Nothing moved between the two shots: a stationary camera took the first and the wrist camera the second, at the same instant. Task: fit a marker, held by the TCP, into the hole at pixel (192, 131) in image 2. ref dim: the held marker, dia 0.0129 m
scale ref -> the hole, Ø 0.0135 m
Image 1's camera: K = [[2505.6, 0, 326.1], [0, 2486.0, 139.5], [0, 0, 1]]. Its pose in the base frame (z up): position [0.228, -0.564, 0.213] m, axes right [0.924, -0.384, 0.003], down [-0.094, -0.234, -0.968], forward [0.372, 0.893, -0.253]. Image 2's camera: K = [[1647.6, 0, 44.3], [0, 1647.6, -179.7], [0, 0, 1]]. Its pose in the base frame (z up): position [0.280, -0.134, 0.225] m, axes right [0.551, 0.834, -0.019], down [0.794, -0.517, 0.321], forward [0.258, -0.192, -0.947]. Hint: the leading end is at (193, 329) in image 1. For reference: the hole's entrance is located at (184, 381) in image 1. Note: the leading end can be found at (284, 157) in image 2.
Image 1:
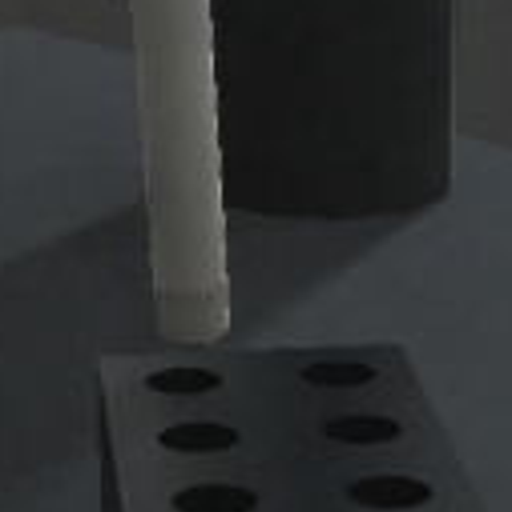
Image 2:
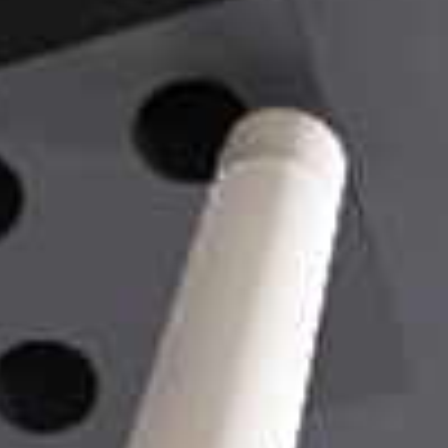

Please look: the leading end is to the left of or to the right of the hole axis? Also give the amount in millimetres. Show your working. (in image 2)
Leading end at (284, 157), hole at (192, 131)
Gap along the axis ≈ 6.4 mm
Pushed straight in, it lands at (278, 128)
Its miss has a component of 84.6 px to the right
Scale that way ≈ 8.95 px/mm
Offset = 84.6 / 8.95 = 9.5 mm
Final answer: Right, 9.5 mm
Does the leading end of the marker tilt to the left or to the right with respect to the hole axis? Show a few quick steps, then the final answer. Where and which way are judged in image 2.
Leading end at (284, 157)
30 mm back along its center line: (243, 322)
If it were straight, that would be at (324, 326)
The difference has a component of 78.7 px to the left
At about 10.98 px/mm, that's 78.7 / 10.98 = 7.2 mm
Its tail end leans asin(7.2 / 30) = 14° that way, so its leading end points to the right
Final answer: Right
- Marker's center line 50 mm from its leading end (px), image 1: (176, 81)
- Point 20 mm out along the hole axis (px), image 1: (182, 272)
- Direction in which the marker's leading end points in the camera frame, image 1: [0.03, 0.88, 0.48]
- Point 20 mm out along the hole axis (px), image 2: (205, 230)
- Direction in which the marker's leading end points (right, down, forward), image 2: [0.26, -0.32, 0.91]
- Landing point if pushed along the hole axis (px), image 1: (194, 362)
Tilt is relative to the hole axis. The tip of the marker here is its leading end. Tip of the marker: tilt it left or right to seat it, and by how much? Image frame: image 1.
Left by 3°
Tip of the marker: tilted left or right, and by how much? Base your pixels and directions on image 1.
Right by 3°
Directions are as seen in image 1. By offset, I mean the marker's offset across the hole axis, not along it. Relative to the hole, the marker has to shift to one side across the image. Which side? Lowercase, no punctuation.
left
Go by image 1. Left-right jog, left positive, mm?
1.8 mm
